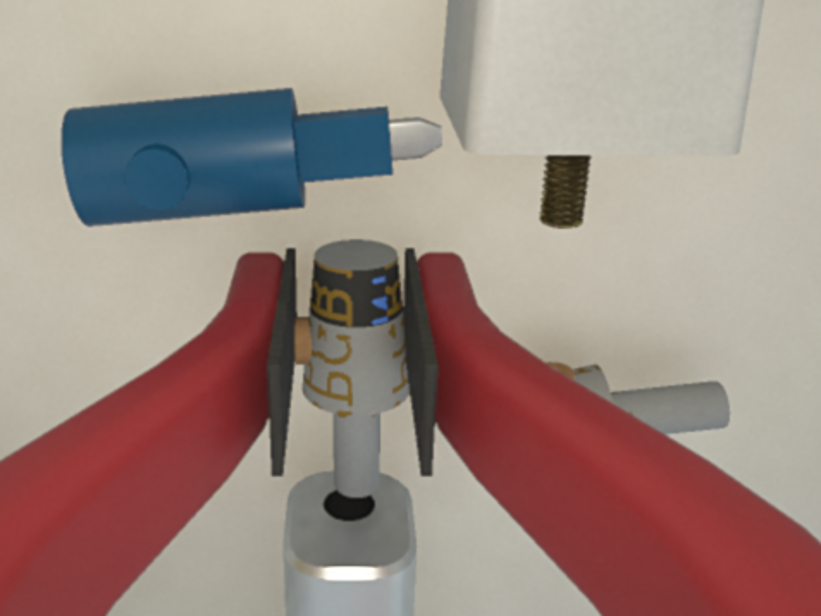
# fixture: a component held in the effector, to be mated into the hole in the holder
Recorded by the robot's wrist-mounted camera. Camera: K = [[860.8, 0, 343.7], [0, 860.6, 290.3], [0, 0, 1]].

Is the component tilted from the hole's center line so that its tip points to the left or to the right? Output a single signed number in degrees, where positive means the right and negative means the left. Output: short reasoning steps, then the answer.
Tip at (356, 483)
30 mm back along its center line: (356, 320)
If it were straight, that would be at (357, 321)
The difference has a component of 1.8 px to the left
At about 6.65 px/mm, that's 1.8 / 6.65 = 0.3 mm
Its back end leans asin(0.3 / 30) = 1° that way, so its tip points to the right
Answer: 1
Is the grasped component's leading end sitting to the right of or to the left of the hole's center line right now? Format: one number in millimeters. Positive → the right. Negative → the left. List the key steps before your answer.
Tip at (356, 483), hole at (349, 504)
Gap along the axis ≈ 2.5 mm
Pushed straight in, it lands at (356, 495)
Its miss has a component of 7.5 px to the right
Scale that way ≈ 6.06 px/mm
Offset = 7.5 / 6.06 = 1.2 mm
Answer: 1.2
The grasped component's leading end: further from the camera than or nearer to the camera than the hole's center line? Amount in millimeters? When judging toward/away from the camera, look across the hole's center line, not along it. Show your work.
Tip at (356, 483), hole at (349, 504)
Gap along the axis ≈ 2.5 mm
Pushed straight in, it lands at (356, 495)
Its miss has a component of 8.1 px further from the camera
Scale that way ≈ 3.9 px/mm
Offset = 8.1 / 3.9 = 2.1 mm
Answer: further, 2.1 mm
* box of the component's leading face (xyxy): [334, 470, 379, 498]
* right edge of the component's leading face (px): (379, 483)
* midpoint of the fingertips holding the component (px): (350, 293)
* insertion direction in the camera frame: [0.00, 0.91, 0.42]
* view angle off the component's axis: 53°
